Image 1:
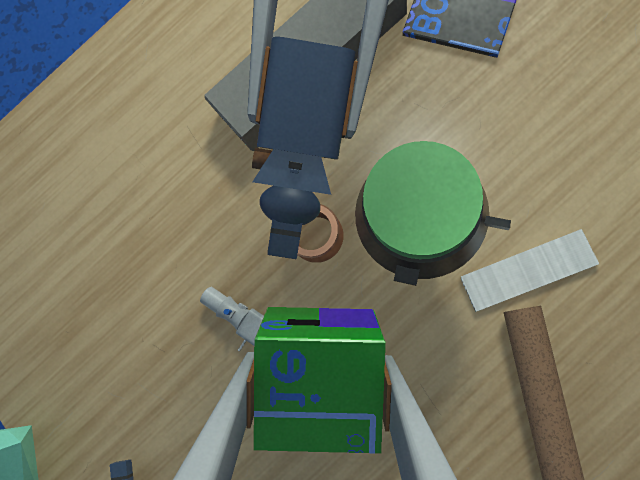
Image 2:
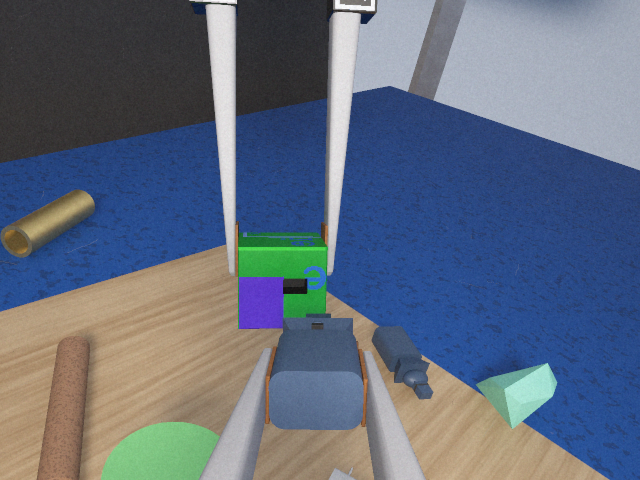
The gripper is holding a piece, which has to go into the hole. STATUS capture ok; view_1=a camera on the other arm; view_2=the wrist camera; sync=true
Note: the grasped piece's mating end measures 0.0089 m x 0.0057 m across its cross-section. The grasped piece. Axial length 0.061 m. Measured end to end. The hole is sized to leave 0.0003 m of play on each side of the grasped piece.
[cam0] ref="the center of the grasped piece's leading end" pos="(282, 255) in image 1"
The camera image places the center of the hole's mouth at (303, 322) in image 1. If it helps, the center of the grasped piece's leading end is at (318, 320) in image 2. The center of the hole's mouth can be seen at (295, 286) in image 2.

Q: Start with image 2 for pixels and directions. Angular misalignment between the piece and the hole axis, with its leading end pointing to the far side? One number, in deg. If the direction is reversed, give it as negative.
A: 3
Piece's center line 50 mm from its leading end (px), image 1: (307, 87)
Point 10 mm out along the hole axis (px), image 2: (297, 293)
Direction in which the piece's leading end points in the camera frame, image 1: [-0.16, 0.98, 0.14]
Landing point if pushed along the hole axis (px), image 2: (312, 305)
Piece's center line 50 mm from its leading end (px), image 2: (316, 381)
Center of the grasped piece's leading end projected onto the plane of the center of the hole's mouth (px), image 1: (281, 314)
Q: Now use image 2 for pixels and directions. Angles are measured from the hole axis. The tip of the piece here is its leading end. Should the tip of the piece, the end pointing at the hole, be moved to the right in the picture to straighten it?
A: No
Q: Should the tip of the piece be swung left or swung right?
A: It should be swung left.
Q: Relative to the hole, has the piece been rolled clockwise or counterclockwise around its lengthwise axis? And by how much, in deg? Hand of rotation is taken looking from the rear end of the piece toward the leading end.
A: Counterclockwise, 1 deg
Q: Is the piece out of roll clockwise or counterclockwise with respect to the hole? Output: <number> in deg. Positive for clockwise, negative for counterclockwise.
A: -1
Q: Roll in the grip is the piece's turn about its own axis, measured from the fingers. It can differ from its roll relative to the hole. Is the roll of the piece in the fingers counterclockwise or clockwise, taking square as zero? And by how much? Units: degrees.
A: Counterclockwise, 1 deg
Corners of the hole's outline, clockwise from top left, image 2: (283, 278), (307, 278), (307, 293), (283, 294)
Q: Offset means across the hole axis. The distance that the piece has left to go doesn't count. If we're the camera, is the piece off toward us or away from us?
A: away from us
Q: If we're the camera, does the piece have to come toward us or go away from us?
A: toward us
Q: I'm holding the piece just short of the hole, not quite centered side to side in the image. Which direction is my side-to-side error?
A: Rightward.
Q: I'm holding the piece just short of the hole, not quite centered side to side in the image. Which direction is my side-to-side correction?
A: Leftward.
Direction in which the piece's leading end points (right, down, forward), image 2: [0.01, -0.18, 0.98]
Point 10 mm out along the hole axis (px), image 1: (304, 288)
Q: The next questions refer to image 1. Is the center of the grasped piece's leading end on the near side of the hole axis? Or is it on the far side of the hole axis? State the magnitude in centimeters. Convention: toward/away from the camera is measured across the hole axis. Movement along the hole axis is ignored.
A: Far side, 0.81 cm
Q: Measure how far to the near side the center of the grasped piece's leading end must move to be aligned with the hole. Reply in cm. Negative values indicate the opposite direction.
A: 0.81
